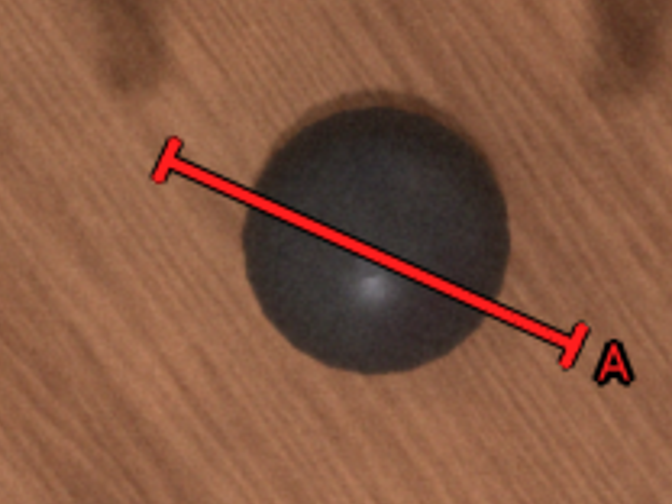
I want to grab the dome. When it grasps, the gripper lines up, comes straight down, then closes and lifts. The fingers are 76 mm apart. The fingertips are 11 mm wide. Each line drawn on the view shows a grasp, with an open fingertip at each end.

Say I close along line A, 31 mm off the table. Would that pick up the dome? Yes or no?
No
